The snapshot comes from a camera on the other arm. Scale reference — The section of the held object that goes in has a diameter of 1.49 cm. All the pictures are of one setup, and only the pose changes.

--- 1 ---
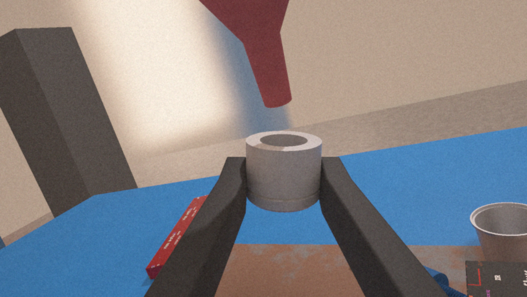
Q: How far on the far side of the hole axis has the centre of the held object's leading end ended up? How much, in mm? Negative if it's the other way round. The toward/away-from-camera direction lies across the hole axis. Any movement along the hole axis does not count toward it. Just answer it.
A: 1.3

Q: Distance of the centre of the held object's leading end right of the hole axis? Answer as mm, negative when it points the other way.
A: -2.6
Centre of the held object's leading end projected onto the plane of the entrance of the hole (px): (277, 139)
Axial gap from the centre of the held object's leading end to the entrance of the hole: 16.3 mm

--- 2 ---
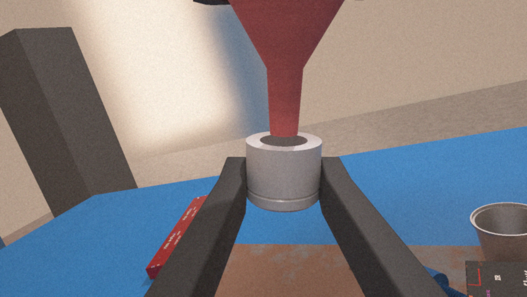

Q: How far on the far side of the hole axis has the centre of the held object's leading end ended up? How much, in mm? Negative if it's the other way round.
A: 0.0

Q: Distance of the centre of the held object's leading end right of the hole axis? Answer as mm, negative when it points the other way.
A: 0.0
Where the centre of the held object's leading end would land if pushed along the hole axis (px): (283, 139)
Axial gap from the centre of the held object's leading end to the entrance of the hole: 2.9 mm

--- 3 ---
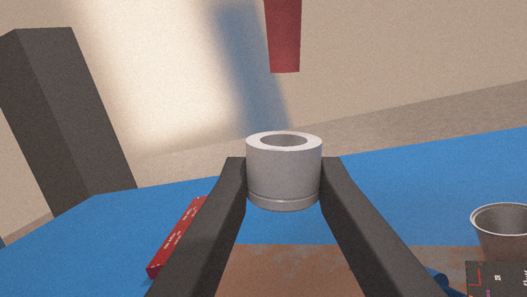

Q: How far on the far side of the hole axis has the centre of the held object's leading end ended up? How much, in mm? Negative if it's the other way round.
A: 0.4

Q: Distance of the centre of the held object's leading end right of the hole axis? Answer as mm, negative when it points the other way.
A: 0.0
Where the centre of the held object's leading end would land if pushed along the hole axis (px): (283, 139)
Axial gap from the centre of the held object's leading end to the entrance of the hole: 28.4 mm

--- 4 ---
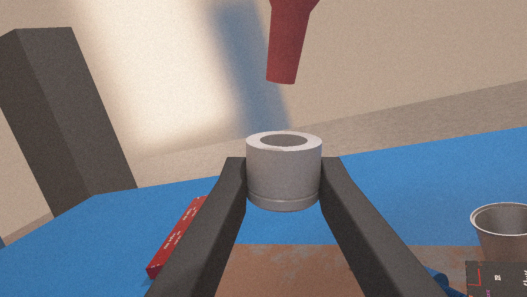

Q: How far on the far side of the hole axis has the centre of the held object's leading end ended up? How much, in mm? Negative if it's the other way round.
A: -0.6

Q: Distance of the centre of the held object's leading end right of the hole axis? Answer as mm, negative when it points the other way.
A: -1.9
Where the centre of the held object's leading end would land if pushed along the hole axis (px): (279, 140)
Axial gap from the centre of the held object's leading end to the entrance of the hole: 24.9 mm

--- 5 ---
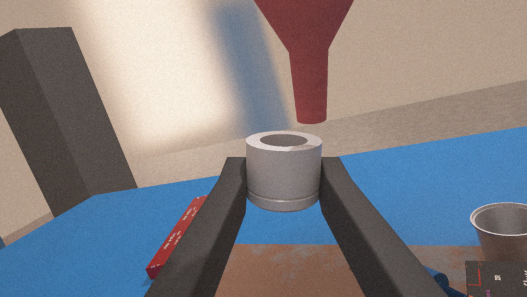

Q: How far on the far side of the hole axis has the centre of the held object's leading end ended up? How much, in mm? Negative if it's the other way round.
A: -4.7

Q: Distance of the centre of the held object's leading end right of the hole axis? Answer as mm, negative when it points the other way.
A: 11.4
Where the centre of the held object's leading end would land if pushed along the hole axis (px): (310, 143)
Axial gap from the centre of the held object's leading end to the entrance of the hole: 10.1 mm

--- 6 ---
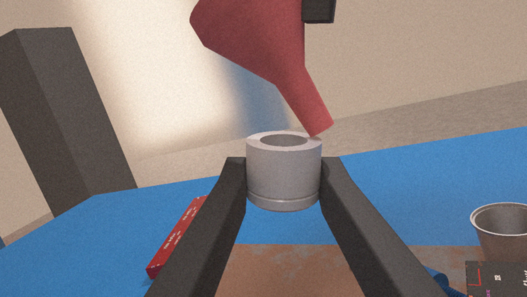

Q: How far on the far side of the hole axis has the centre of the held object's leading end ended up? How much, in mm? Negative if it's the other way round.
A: 4.5

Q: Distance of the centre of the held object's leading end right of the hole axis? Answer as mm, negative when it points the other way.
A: 16.4
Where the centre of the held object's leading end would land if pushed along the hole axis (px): (321, 138)
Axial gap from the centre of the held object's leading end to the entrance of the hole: 3.8 mm

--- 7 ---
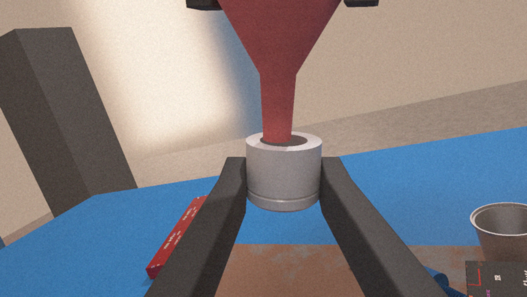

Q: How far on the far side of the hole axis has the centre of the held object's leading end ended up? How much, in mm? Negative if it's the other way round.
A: -0.2

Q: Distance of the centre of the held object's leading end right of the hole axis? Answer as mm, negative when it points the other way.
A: -2.9
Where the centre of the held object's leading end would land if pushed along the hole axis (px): (277, 139)
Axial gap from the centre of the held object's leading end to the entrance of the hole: 0.4 mm

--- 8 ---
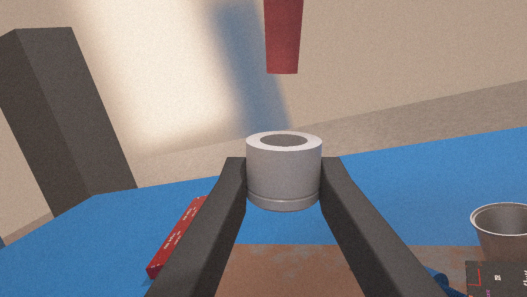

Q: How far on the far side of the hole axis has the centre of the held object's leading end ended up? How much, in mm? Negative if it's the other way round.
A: -7.3

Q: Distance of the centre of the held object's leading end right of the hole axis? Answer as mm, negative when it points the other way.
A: -1.1
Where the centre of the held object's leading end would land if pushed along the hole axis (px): (280, 144)
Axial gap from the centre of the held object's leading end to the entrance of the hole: 28.7 mm
